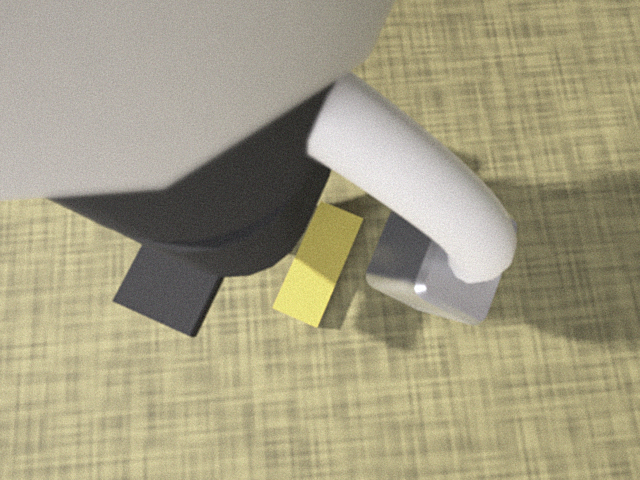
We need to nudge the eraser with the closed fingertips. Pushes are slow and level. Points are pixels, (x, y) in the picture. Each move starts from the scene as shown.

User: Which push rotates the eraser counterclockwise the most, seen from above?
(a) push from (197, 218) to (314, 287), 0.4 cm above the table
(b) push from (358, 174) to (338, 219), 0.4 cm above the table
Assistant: (a)

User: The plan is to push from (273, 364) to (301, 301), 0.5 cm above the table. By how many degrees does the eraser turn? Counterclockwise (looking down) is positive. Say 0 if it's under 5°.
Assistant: 0

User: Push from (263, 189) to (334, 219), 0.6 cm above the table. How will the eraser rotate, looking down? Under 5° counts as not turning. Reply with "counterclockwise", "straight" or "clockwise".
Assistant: clockwise

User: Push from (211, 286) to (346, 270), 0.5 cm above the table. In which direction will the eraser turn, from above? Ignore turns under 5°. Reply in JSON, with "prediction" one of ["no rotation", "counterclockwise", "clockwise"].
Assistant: {"prediction": "counterclockwise"}

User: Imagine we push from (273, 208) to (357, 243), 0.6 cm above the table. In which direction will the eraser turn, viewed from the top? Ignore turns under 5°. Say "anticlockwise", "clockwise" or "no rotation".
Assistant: clockwise

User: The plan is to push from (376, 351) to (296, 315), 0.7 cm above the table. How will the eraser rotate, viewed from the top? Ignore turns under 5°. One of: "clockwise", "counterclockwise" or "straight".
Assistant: clockwise

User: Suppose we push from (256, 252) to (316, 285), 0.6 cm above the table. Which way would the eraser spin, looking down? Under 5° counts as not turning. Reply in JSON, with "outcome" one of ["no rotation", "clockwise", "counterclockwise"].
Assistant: {"outcome": "counterclockwise"}

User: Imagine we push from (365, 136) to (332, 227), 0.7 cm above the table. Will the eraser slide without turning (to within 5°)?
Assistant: Yes.

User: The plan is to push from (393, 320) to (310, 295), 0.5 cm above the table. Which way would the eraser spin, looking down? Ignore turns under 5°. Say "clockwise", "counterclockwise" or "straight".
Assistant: clockwise

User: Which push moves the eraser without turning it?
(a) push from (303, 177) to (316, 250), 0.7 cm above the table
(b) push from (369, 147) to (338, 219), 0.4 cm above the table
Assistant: (b)

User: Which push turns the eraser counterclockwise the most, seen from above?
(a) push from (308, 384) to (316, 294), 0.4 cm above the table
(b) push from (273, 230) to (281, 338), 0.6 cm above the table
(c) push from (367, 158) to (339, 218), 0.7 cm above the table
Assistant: (b)
